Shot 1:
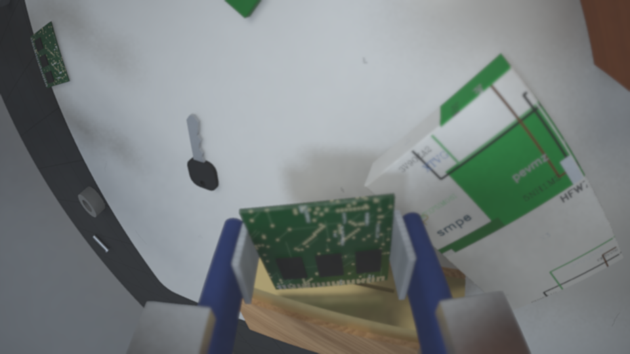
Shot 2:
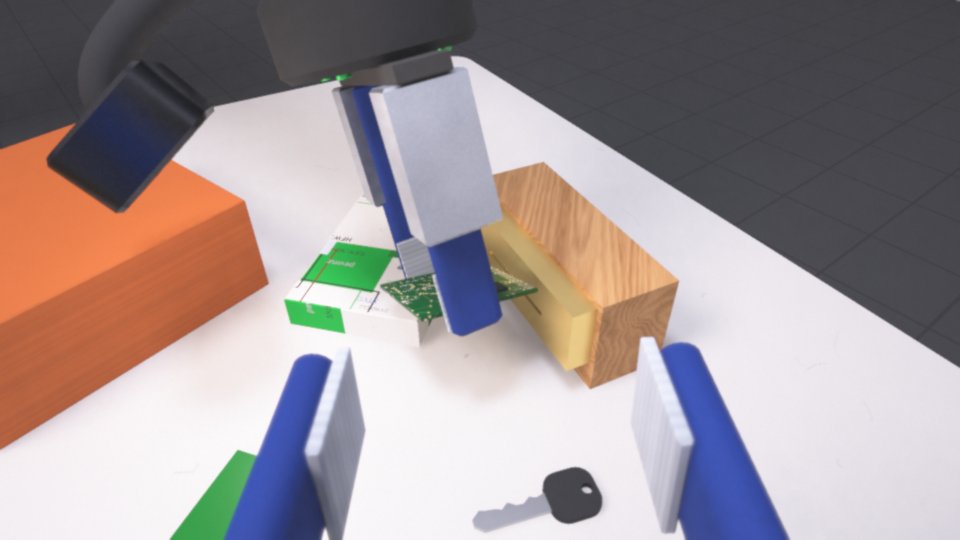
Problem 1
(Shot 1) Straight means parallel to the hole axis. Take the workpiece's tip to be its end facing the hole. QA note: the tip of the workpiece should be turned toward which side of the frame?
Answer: Left
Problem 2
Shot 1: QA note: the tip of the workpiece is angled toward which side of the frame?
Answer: Right
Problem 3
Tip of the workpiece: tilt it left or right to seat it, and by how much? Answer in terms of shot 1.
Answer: Left by 3°
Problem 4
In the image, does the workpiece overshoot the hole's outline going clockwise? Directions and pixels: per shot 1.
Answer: No.
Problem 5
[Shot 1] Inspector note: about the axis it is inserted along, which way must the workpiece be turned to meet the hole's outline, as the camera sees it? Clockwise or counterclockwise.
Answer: clockwise
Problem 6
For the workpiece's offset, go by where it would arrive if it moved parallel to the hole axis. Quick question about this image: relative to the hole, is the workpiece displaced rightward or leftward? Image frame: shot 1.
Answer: It's displaced leftward.
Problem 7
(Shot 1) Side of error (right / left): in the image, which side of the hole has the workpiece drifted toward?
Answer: Left
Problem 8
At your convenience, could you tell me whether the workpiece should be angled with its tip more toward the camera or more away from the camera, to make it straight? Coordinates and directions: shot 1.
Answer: Toward
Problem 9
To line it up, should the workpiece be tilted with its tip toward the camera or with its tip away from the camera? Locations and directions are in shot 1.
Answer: Tilt it 6° with its tip toward the camera.
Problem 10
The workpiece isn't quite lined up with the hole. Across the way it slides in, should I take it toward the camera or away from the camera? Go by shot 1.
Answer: away
